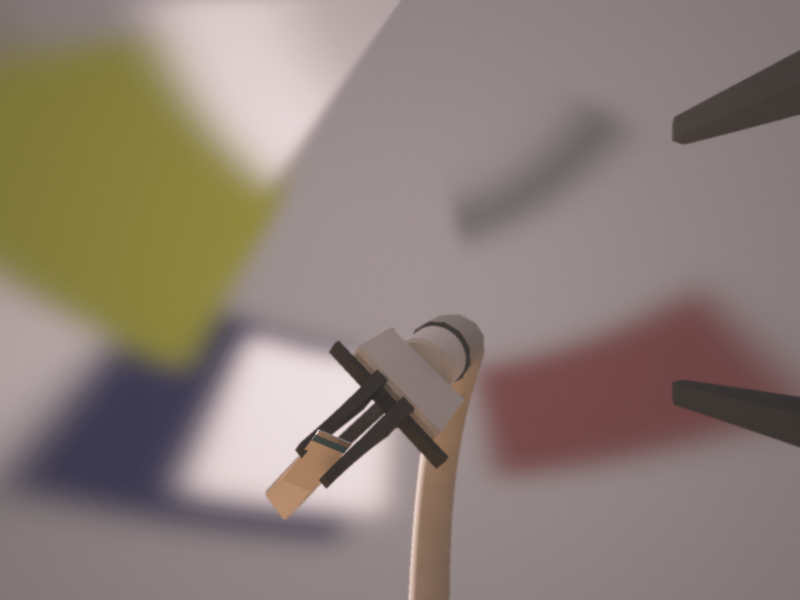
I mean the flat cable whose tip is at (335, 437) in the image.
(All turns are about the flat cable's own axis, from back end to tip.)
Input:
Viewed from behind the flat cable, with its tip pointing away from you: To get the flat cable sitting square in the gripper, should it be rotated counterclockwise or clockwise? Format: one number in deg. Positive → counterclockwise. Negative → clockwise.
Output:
31
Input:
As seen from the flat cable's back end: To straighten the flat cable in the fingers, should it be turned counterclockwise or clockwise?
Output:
counterclockwise
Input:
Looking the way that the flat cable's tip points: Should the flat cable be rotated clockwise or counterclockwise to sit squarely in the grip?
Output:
counterclockwise
